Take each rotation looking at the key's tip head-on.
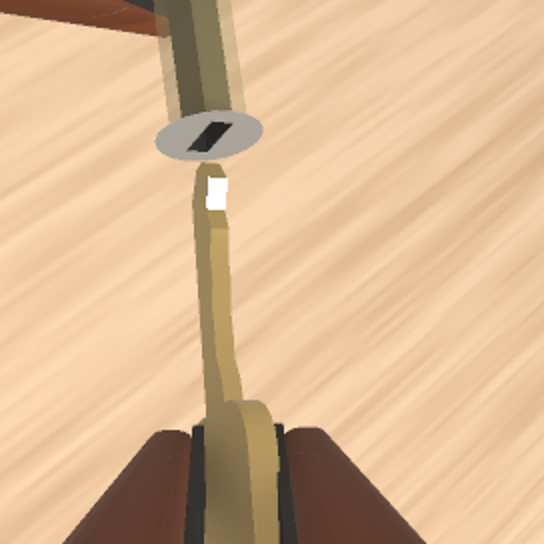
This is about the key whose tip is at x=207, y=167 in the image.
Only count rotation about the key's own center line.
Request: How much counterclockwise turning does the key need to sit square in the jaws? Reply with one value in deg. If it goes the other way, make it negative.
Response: -19
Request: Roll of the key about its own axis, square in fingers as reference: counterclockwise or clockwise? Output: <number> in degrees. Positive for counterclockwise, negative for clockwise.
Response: 19
